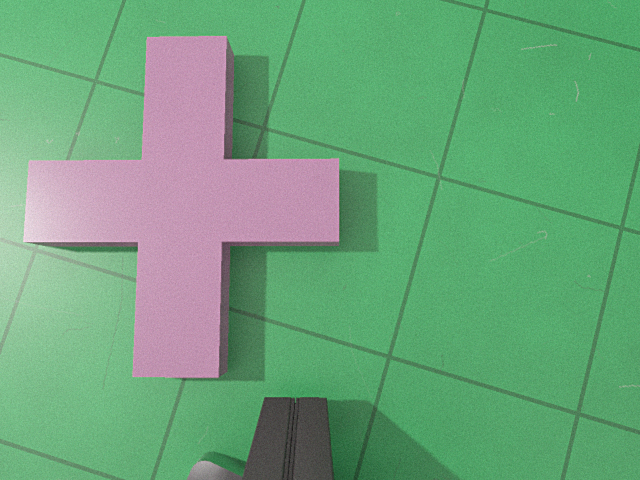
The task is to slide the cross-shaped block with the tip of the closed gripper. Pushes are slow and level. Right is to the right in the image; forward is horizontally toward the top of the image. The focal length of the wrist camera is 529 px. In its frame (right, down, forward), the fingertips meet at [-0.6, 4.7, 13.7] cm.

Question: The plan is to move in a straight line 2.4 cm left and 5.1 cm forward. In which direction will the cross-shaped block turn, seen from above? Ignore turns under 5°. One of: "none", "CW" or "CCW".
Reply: none

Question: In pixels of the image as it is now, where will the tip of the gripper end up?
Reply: [209, 225]
